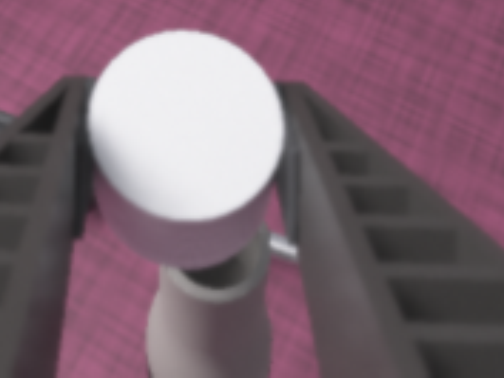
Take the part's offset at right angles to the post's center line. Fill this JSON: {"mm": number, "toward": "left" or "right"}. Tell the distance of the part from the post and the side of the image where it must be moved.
{"mm": 5, "toward": "right"}

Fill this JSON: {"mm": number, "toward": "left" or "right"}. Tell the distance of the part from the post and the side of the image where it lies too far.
{"mm": 5, "toward": "left"}

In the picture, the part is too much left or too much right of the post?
Too much left

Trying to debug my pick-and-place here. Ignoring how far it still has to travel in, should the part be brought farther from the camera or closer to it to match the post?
Farther

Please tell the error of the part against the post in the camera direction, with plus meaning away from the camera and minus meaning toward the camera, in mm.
-3 mm

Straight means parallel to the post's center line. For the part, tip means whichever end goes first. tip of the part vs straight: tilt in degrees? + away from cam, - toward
+4°

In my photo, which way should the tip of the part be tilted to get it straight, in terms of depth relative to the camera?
Toward the camera
